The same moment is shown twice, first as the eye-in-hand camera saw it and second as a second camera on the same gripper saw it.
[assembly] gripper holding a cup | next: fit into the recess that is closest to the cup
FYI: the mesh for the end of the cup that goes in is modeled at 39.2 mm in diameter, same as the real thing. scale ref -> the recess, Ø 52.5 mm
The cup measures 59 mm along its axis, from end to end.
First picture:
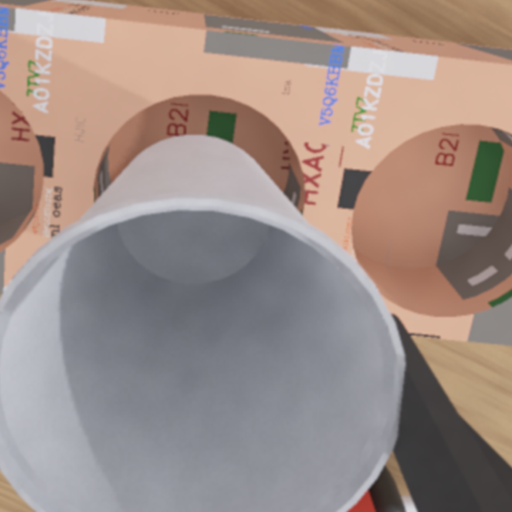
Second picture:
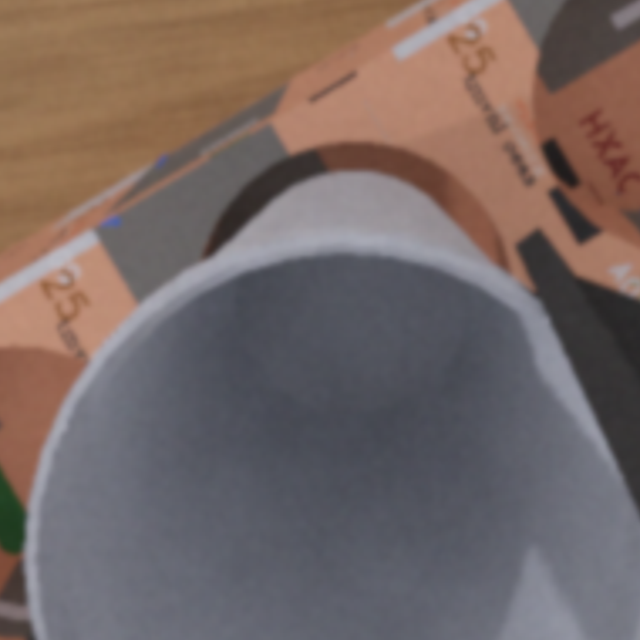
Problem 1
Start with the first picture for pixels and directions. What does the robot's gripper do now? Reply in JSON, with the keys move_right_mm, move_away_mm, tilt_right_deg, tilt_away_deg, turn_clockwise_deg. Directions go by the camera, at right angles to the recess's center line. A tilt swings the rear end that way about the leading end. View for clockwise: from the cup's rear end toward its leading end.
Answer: {"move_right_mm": 1.4, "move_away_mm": -2.3, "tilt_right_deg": 0, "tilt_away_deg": 0, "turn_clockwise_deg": 0}
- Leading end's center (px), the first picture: (193, 212)
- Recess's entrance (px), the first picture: (199, 197)
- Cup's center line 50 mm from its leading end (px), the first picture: (191, 355)
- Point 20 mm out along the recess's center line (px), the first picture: (199, 236)
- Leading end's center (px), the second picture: (353, 293)
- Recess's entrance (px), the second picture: (354, 300)
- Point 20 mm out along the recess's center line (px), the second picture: (353, 359)
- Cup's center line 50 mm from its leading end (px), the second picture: (345, 493)
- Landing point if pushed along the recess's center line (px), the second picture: (353, 284)
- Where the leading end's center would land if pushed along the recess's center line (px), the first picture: (193, 205)
